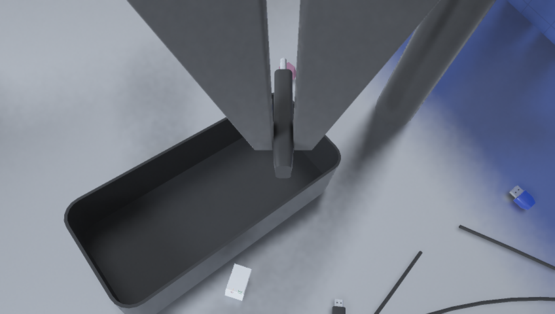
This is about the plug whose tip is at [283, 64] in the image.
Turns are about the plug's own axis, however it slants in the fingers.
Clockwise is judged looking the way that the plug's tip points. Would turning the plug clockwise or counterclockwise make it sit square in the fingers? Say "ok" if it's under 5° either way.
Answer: ok
